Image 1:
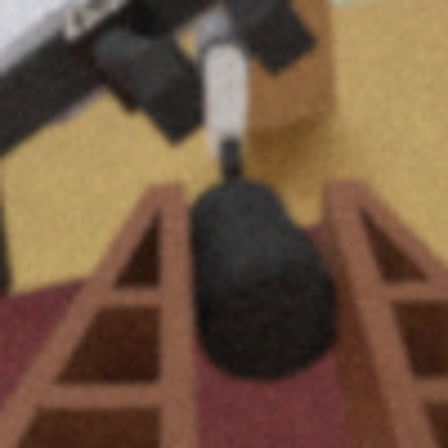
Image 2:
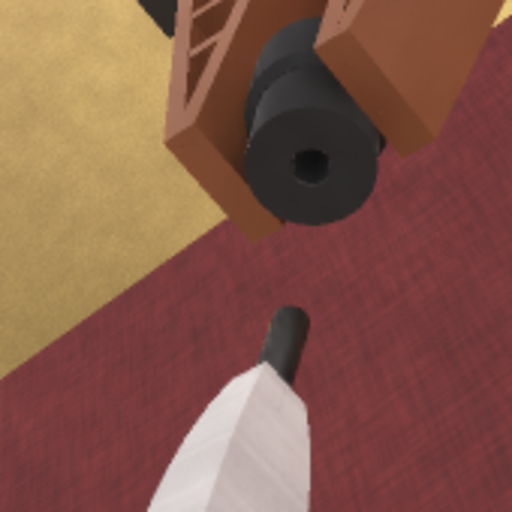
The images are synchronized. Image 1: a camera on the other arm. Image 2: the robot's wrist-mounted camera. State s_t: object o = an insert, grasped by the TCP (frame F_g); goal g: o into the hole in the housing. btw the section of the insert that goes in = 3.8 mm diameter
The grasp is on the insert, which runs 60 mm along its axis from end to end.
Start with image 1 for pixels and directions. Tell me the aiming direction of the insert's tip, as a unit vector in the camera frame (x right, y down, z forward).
[-0.04, 0.42, -0.91]
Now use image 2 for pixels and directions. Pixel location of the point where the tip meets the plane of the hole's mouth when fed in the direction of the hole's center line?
(308, 205)
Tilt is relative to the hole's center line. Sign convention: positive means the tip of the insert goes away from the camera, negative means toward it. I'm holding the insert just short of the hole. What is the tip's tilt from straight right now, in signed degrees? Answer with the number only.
-5
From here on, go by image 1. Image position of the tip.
(232, 174)
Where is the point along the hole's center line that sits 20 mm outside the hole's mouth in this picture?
(213, 159)
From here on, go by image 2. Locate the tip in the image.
(291, 320)
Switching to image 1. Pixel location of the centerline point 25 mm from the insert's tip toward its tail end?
(227, 106)
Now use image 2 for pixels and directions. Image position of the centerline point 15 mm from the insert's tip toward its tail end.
(256, 433)
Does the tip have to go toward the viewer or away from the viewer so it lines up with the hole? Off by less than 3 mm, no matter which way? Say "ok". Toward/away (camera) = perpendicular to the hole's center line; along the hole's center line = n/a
toward
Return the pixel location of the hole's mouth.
(311, 167)
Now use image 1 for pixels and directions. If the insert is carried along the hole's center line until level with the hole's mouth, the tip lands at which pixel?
(258, 246)
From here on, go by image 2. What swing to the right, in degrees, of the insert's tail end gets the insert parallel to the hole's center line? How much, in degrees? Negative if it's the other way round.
+6
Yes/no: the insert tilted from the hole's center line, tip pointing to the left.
no
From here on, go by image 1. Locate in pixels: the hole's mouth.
(236, 225)
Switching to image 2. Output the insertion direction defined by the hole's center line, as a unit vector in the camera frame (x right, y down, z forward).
[-0.01, -0.34, 0.94]
